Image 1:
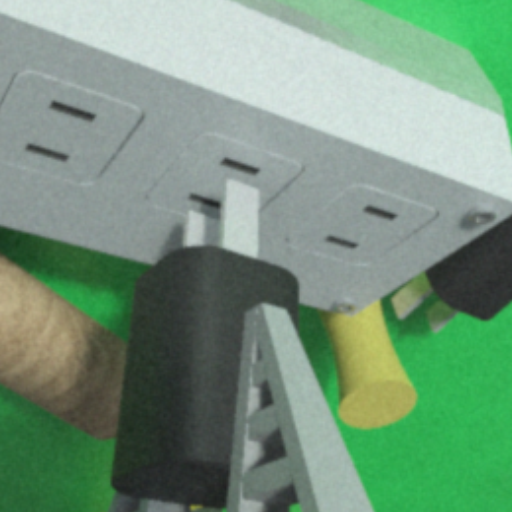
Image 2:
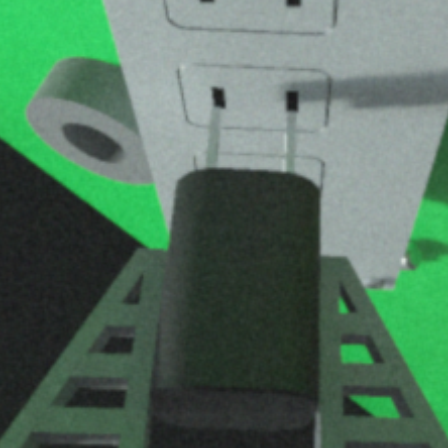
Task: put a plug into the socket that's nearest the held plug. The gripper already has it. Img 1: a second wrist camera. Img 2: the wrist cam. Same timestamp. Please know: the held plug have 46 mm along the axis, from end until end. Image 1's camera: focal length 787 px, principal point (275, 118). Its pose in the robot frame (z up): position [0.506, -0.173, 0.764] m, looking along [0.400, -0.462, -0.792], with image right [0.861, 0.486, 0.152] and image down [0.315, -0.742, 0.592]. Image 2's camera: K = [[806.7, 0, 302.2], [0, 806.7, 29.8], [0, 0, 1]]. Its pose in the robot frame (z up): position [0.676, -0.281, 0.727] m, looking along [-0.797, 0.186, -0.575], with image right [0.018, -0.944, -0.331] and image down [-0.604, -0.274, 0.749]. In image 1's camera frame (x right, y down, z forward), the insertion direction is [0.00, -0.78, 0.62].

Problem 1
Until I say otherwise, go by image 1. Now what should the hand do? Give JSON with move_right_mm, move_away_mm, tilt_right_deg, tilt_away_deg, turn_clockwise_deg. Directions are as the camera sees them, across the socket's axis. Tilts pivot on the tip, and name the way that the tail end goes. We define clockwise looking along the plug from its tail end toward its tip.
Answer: {"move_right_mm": 0.1, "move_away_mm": 0.1, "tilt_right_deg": 1, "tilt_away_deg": -1, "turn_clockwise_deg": -4}
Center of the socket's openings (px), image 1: (222, 184)
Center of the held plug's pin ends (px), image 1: (221, 200)
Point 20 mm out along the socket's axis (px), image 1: (218, 288)
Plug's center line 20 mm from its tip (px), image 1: (215, 308)
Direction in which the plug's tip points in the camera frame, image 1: [0.01, -0.79, 0.61]
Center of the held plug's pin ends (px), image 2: (253, 117)
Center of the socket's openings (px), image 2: (255, 100)
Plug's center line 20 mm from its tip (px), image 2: (246, 228)
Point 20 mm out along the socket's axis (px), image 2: (245, 207)
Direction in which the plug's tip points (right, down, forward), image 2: [0.02, -0.80, 0.60]
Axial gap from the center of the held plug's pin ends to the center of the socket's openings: 3.4 mm
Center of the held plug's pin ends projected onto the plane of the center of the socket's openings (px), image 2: (255, 100)
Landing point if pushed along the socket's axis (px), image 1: (222, 184)
